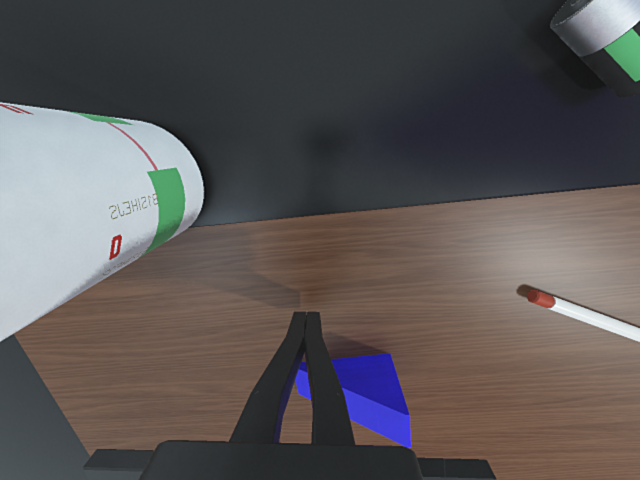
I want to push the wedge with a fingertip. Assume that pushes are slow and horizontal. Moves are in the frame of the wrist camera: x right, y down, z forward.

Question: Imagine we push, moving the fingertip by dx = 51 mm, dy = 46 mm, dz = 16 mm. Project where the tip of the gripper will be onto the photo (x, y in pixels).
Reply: (379, 377)

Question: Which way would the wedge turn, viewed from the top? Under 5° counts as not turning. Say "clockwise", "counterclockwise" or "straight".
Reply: clockwise

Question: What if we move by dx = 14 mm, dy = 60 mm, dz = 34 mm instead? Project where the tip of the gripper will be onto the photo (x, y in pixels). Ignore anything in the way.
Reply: (326, 382)
